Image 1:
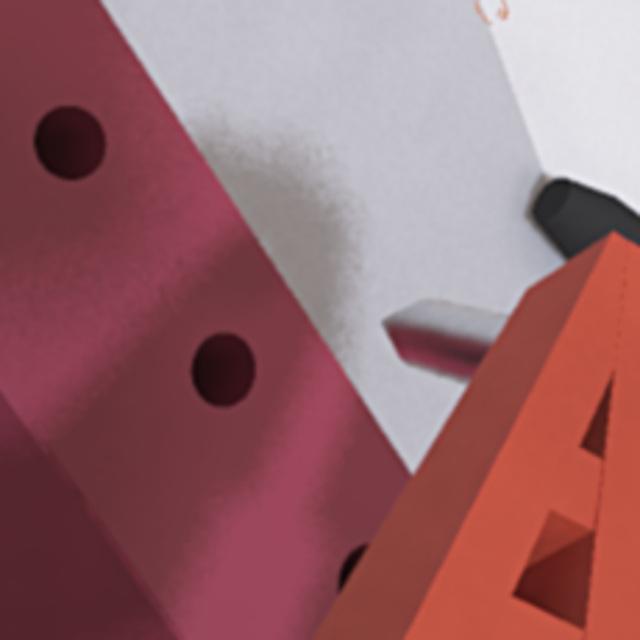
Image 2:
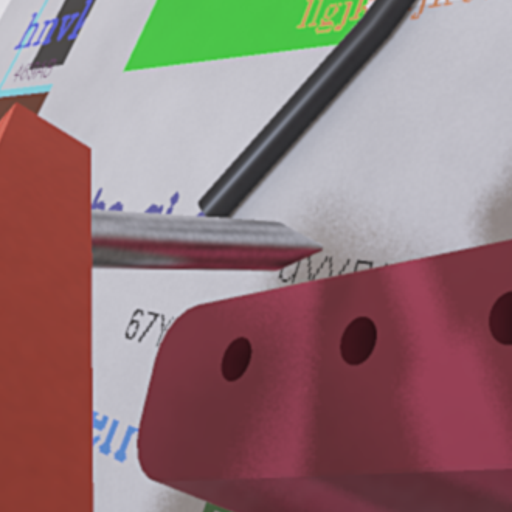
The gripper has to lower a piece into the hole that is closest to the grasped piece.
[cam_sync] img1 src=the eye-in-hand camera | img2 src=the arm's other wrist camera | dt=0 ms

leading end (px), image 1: (386, 322)
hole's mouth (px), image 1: (224, 369)
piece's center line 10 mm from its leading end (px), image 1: (445, 339)
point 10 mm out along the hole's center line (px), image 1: (314, 346)
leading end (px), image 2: (320, 247)
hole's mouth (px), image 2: (358, 340)
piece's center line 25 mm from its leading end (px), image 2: (134, 240)
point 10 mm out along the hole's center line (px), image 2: (295, 305)
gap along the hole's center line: 9.9 mm
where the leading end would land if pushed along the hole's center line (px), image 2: (380, 284)
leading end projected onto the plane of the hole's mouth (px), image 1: (297, 345)
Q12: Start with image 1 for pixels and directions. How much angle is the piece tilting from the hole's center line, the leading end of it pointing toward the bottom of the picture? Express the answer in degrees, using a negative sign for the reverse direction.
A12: -11.4
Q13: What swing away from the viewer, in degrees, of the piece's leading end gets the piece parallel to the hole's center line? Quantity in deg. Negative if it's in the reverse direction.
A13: -19.1
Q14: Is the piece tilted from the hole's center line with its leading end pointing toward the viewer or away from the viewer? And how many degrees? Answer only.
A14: away, 19.1°
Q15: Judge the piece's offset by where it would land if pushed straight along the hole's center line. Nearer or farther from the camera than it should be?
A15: farther
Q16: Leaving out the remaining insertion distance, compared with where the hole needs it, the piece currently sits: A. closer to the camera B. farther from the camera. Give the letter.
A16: B
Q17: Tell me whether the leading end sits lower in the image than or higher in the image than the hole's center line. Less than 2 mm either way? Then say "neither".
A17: neither
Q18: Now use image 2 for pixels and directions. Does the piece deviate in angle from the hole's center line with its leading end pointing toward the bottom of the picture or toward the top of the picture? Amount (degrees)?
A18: up, 18.2°
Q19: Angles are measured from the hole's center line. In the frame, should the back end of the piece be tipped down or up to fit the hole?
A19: up
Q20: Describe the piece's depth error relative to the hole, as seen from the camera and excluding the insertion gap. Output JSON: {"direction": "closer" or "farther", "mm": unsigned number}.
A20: {"direction": "farther", "mm": 0.6}
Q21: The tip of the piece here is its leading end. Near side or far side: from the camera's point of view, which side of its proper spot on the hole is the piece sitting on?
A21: Far side
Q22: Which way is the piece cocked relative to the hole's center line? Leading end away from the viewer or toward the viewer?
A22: away
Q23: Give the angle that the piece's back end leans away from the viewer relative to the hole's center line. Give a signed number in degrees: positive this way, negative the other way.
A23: -12.7
